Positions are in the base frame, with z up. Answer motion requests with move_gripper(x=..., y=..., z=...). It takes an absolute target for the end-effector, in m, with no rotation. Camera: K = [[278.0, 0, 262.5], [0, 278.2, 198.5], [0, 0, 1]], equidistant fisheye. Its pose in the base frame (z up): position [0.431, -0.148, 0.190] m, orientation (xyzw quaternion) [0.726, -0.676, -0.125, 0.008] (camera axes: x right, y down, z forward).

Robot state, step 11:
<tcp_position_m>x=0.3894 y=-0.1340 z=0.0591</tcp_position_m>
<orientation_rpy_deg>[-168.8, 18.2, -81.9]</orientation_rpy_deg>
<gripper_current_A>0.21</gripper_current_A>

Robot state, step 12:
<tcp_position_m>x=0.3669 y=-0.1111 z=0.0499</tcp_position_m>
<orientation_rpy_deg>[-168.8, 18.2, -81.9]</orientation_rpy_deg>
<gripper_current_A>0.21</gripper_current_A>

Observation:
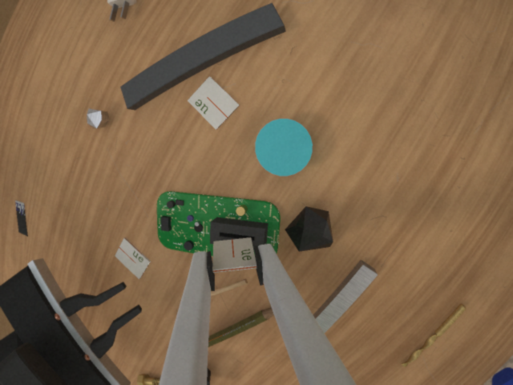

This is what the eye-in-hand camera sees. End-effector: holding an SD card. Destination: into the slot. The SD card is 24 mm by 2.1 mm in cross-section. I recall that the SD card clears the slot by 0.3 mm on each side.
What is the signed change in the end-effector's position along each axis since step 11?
x=-0.0225 y=0.0229 z=-0.0092
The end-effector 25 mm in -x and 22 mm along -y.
move_gripper(x=0.3419, y=-0.1331, z=0.0499)
